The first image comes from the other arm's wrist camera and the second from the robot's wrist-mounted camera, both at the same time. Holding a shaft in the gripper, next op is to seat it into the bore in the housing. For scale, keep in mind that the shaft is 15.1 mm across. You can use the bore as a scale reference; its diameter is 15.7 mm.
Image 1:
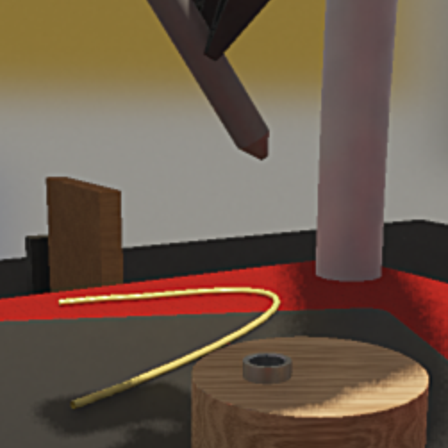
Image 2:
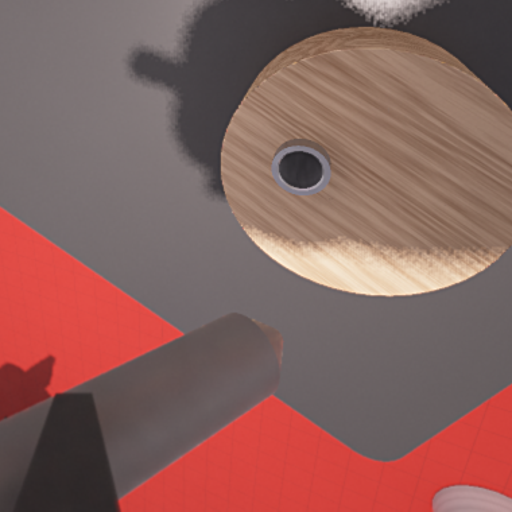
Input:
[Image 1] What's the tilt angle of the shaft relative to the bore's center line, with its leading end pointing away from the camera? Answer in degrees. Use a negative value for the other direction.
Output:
10
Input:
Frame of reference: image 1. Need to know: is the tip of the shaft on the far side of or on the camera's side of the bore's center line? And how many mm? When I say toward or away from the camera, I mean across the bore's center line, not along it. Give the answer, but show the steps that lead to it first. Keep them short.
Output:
Image 1: leading end at (264, 157), bore at (267, 359)
Image 2: leading end at (275, 337), bore at (300, 171)
Let g be the gap along the axis, d the offset away from image 1's camera, and s the offset to the right in image 1
s ≈ -2.0 mm
In image 1 it looks 82.5 mm out along the axis: 0.95 g + 0.32 d = 82.5
In image 2 it looks 34.7 mm out along the axis: 0.45 g - 0.76 d + 0.46 s = 34.7
Solving: g = 85.6 mm, d = 3.8 mm
So: far side, 3.8 mm
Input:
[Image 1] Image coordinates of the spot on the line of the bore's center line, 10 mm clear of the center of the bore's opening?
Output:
(267, 337)
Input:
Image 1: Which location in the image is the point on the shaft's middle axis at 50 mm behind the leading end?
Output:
(199, 49)
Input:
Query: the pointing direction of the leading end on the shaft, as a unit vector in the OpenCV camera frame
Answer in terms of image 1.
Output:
[0.50, 0.80, 0.32]
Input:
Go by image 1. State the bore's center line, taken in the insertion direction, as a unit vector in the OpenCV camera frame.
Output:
[-0.02, 0.98, 0.20]
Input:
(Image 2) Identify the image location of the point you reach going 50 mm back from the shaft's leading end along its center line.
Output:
(53, 463)
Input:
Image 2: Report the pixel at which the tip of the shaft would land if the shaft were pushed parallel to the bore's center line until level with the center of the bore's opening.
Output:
(302, 161)
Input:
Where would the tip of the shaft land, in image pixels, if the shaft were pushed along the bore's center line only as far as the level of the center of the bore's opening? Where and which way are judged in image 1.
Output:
(262, 357)
